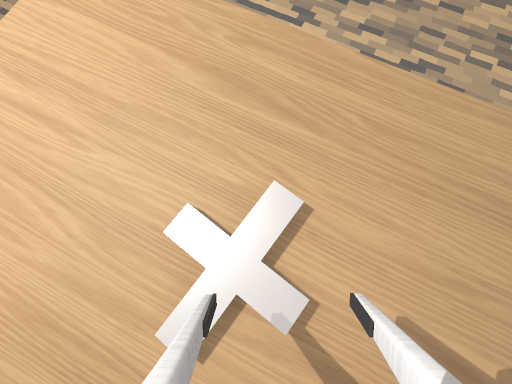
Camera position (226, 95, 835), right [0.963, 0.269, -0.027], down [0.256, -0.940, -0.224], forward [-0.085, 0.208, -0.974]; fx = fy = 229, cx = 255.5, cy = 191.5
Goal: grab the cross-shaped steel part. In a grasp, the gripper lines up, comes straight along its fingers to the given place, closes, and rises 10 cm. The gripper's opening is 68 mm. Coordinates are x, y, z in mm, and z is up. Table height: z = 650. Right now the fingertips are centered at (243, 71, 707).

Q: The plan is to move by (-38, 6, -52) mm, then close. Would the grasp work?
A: Yes

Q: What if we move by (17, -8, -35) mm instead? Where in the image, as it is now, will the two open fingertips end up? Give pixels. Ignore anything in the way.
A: (248, 306) and (354, 306)
